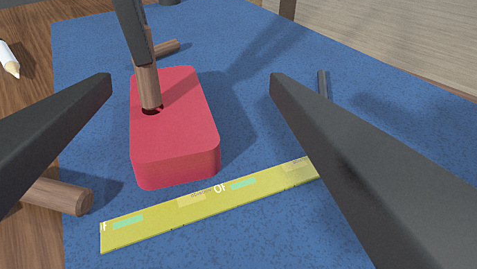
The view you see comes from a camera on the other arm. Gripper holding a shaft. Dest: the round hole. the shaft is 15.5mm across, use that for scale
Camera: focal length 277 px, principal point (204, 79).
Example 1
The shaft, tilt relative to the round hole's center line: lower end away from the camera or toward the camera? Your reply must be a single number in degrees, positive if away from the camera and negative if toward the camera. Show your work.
Lower end at (152, 106)
20 mm back along its center line: (147, 80)
If it were straight, that would be at (147, 83)
The difference has a component of 3.9 px away from the camera
At about 0.76 px/mm, that's 3.9 / 0.76 = 5.1 mm
Its back end leans asin(5.1 / 20) = 15° that way, so its lower end points toward the camera
Answer: -15
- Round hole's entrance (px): (152, 108)
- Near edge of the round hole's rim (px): (153, 115)
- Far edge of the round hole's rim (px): (151, 101)
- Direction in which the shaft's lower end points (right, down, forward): [0.10, 0.95, 0.31]
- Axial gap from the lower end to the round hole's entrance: 1.6 mm
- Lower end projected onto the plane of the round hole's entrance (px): (152, 108)
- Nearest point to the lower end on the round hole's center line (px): (152, 106)
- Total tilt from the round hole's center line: 15°
